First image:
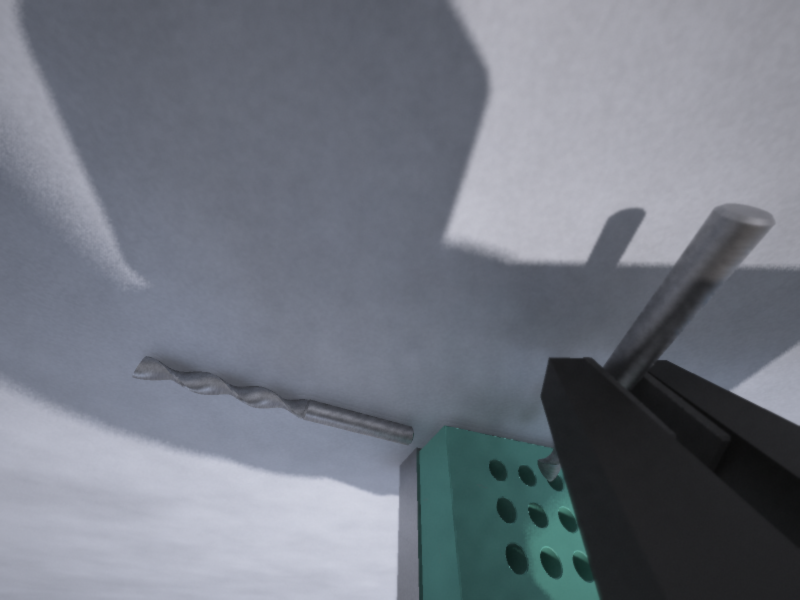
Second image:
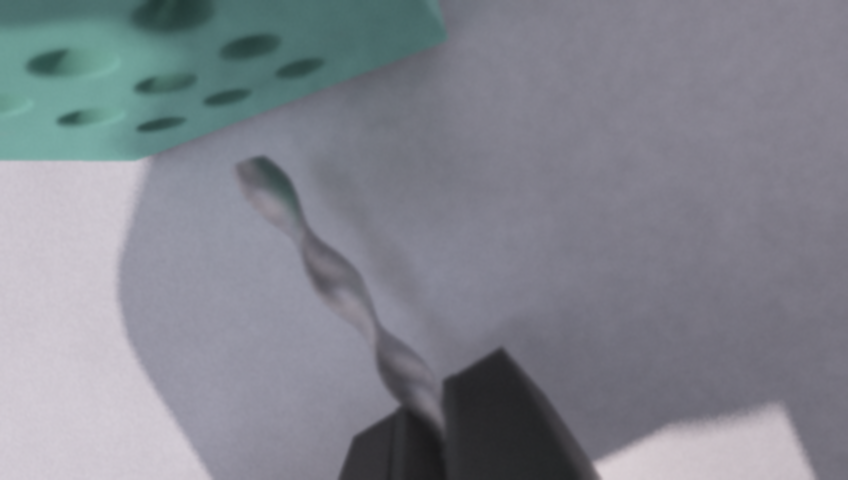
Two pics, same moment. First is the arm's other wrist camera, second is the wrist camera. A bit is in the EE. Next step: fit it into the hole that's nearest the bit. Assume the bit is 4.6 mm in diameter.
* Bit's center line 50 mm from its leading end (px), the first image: (670,308)
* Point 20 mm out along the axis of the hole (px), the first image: (585,441)
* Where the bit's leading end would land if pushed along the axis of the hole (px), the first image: (526,481)
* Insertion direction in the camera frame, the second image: [-0.29, -0.95, -0.10]
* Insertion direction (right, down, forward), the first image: [-0.35, 0.71, 0.61]
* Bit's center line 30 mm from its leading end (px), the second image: (429,407)
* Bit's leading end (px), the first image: (544,470)
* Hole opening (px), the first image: (527,475)
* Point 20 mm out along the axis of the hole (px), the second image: (292,287)
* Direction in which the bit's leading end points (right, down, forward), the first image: [-0.01, 0.77, 0.64]

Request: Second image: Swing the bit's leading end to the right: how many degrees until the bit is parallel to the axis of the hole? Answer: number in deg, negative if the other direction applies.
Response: 17

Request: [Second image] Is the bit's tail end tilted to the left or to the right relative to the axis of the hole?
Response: Right

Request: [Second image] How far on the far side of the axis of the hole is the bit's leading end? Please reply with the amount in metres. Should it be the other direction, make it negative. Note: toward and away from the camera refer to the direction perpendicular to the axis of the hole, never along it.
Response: -0.0016

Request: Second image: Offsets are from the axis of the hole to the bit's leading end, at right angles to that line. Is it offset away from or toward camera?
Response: Toward
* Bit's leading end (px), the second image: (249,163)
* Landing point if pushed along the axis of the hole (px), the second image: (226,94)
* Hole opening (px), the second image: (229,98)

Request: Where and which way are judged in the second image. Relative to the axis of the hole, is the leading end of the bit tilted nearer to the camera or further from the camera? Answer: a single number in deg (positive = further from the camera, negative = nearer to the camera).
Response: 10

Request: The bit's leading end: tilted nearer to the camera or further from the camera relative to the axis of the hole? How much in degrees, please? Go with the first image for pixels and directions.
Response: Further, 17°
